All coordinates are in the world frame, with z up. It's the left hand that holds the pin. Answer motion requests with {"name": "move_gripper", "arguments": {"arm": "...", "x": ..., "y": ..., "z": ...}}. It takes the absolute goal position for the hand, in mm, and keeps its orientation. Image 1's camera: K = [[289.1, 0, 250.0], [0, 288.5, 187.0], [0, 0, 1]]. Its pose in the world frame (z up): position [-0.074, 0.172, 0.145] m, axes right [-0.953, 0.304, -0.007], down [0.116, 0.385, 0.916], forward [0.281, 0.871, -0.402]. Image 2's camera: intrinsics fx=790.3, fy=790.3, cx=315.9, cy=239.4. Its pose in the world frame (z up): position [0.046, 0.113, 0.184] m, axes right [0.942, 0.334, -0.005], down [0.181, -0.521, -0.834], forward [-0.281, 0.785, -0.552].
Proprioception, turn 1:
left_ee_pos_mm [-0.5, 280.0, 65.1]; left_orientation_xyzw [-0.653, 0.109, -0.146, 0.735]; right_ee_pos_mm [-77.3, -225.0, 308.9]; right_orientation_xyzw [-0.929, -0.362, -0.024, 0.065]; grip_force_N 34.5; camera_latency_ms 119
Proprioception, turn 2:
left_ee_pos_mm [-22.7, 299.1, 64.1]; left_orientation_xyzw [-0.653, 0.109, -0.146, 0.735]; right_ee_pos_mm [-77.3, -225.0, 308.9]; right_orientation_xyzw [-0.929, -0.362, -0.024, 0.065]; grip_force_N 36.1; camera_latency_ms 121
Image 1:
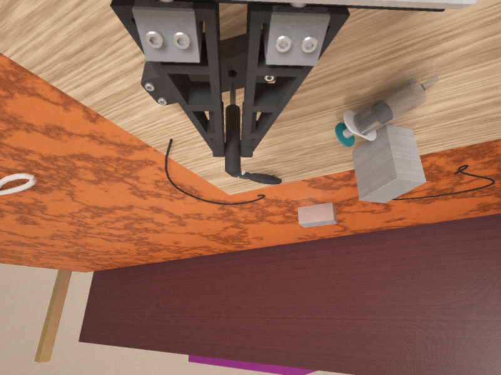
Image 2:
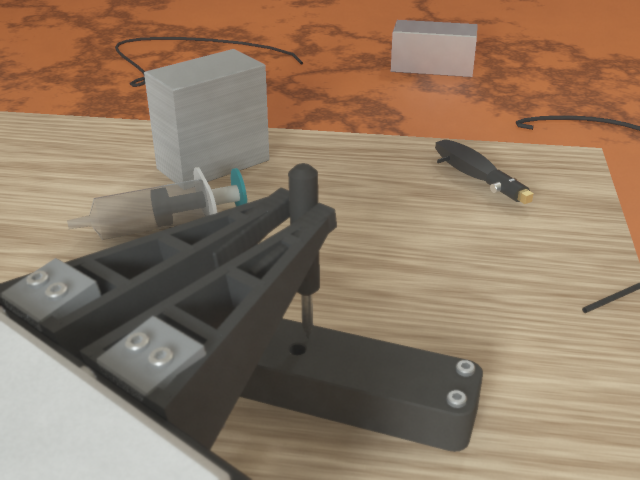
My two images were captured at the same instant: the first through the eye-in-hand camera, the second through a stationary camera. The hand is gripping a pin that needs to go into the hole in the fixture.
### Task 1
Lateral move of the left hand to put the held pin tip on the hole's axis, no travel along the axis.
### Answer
{"name": "move_gripper", "arguments": {"arm": "left", "x": -24.4, "y": 293.9, "z": 64.1}}
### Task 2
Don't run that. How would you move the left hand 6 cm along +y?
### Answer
{"name": "move_gripper", "arguments": {"arm": "left", "x": -22.7, "y": 359.1, "z": 64.1}}
